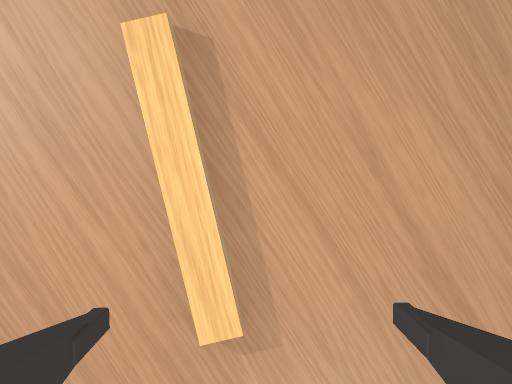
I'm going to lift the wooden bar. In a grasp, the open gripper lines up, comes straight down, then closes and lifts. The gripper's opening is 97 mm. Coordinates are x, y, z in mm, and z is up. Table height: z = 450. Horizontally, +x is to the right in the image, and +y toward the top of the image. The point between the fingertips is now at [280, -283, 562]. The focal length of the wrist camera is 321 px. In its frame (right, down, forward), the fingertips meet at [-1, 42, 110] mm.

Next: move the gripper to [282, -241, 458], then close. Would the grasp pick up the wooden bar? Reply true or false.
false

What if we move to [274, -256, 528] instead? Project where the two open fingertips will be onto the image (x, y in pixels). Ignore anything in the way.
[129, 224] and [347, 222]

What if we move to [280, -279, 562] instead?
[109, 307] and [392, 302]
